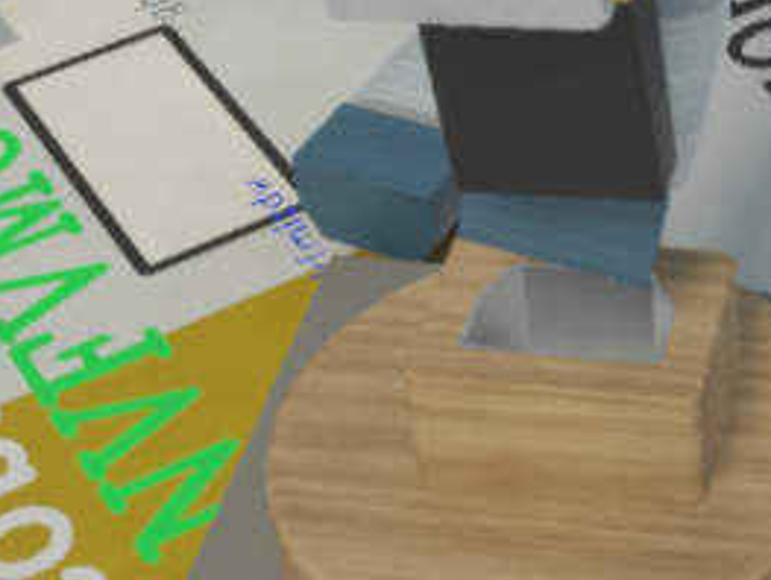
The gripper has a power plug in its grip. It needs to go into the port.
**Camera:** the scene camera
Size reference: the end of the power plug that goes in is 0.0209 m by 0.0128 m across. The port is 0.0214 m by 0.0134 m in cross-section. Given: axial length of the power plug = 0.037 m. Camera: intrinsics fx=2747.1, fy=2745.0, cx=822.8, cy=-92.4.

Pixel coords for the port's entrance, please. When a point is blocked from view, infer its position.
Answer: [573, 311]
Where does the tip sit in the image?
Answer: [564, 225]
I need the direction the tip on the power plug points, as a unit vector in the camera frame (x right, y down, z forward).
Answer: [-0.20, 0.79, 0.57]
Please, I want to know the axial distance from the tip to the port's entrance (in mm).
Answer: 12.5 mm
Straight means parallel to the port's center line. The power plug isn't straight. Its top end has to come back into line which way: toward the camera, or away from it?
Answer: away
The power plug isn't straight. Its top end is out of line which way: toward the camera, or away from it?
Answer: toward
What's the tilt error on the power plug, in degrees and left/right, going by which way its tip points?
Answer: 12° left
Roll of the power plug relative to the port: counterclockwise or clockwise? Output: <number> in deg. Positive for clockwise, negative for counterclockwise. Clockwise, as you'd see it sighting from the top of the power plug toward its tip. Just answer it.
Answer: 1
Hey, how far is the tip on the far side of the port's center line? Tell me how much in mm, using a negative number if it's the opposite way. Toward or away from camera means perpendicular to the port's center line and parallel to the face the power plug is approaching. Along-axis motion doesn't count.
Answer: -0.1
